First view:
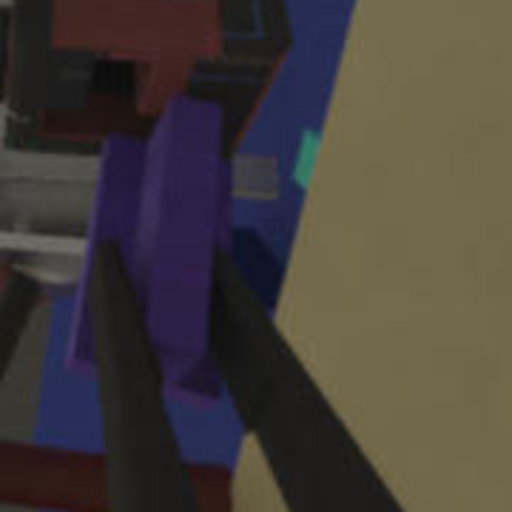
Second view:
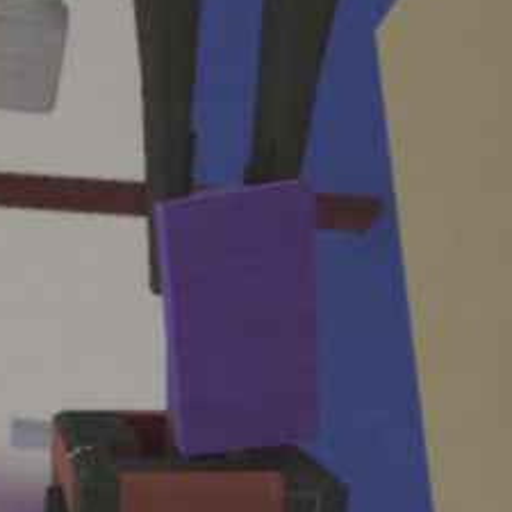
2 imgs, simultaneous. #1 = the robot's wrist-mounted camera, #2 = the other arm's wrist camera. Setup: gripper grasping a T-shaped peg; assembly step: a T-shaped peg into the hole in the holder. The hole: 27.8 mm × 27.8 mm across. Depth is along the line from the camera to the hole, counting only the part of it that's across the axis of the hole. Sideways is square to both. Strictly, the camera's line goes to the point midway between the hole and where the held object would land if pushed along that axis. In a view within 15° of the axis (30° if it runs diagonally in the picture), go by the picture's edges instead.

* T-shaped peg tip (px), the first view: [177, 135]
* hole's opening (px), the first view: [113, 103]
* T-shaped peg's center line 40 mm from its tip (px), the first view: [158, 315]
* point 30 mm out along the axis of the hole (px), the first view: [120, 232]
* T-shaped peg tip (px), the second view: [229, 424]
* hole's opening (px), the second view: [160, 433]
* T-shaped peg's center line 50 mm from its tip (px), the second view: [215, 192]
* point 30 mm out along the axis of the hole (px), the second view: [171, 304]
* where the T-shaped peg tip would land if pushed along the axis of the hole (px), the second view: [227, 441]
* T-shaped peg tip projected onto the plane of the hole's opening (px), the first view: [176, 119]
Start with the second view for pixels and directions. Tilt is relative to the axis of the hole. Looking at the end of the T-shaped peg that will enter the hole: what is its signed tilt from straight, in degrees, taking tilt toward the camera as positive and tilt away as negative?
-4°
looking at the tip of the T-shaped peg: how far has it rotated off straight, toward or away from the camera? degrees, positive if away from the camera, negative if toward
+4°
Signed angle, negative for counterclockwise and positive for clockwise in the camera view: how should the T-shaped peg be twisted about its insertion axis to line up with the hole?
-4°
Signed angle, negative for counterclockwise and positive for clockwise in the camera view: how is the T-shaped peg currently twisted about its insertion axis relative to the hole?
4°
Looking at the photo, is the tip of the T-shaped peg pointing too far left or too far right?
It's pointing too far right.
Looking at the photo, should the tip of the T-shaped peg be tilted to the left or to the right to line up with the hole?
To the left.
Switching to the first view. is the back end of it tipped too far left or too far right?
left
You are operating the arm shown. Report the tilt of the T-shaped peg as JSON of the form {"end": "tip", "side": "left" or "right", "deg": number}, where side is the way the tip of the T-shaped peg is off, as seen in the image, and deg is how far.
{"end": "tip", "side": "right", "deg": 9}
